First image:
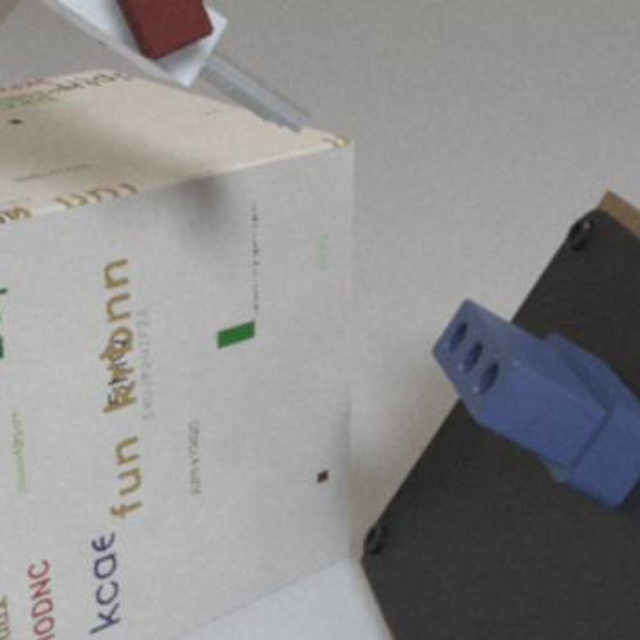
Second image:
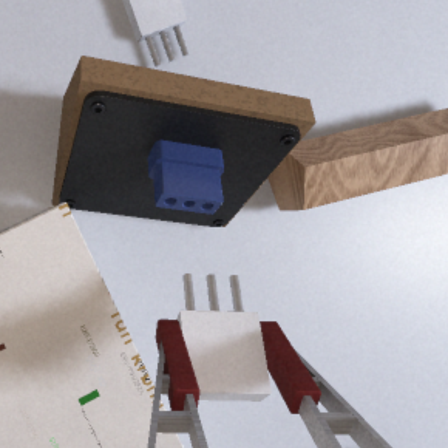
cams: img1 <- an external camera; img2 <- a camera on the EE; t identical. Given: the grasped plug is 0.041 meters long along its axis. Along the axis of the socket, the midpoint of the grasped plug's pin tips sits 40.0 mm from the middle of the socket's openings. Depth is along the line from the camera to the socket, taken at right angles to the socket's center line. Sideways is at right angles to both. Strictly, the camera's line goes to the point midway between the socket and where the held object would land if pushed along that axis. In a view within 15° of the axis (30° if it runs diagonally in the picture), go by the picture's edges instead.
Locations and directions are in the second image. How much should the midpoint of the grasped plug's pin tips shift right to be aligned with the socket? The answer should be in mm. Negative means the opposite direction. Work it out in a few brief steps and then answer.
Tip at [210, 276], socket at [189, 204]
Gap along the axis ≈ 40.0 mm
Pushed straight in, it lands at [200, 181]
Its miss has a component of 13.2 px right
Scale that way ≈ 2.6 px/mm
Offset = 13.2 / 2.6 = 5.1 mm
Final answer: -5.1
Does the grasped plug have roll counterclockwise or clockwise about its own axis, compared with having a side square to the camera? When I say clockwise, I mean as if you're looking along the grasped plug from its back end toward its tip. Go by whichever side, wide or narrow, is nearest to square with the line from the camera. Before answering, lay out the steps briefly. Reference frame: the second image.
Across its tip, its midline runs from [183, 275] to [238, 276]
Square to the camera, that would run from [182, 279] to [239, 273]
So it's rolled about 17° clockwise
Final answer: clockwise
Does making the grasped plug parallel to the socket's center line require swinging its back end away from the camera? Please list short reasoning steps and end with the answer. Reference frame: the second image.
If it were straight, the grasped plug would be seen about 65° from end-on
It's seen about 62° from end-on
Its back end leans 65 - 62 = 3° towards the camera, so its tip points away from the camera
Final answer: yes
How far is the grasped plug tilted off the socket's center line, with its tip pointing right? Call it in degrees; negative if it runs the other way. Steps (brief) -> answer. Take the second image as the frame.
Tip at [210, 276]
30 mm back along its center line: [220, 360]
If it were straight, that would be at [220, 362]
The difference has a component of 0.8 px right
At about 3.28 px/mm, that's 0.8 / 3.28 = 0.2 mm
Its back end leans asin(0.2 / 30) = 0° that way
Final answer: 0
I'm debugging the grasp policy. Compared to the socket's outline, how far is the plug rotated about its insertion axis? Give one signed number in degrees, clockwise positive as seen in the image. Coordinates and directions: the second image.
-10°
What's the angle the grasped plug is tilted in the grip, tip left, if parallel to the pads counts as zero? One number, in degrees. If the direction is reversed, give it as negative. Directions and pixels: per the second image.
0
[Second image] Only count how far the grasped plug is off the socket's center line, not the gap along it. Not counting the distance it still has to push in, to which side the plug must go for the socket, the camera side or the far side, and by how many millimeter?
To the far side, 14.6 mm.
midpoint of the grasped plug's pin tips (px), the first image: [287, 116]
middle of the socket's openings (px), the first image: [470, 356]
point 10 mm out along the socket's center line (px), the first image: [413, 325]
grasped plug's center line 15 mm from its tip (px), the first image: [188, 49]
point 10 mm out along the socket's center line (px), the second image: [191, 225]
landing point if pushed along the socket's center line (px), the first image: [526, 261]
